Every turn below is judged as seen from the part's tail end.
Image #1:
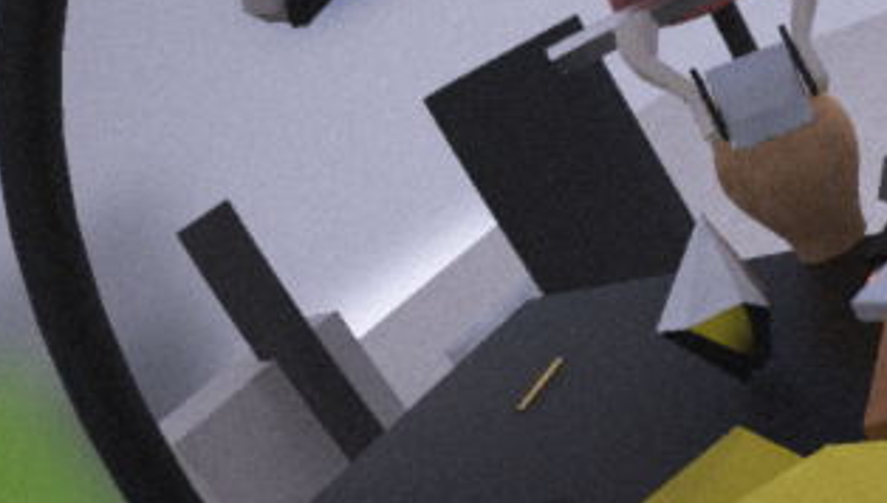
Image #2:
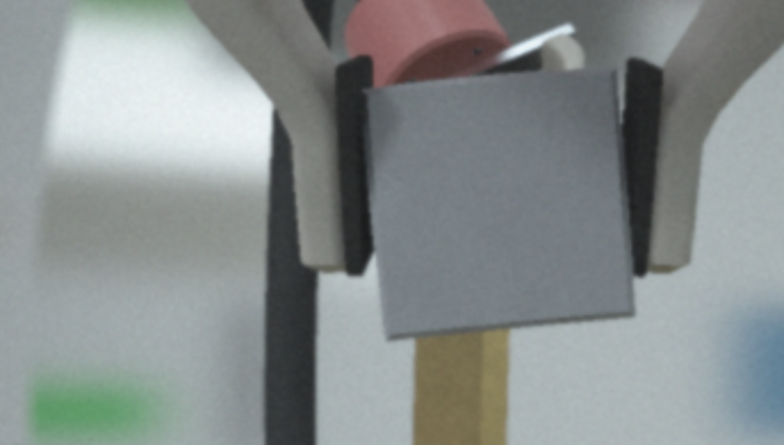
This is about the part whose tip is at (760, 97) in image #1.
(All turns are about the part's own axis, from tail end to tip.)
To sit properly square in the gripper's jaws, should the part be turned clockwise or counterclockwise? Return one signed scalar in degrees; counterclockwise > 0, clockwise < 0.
-5.6
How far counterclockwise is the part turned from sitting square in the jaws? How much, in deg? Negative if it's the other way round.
5.6
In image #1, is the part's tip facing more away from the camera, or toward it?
toward
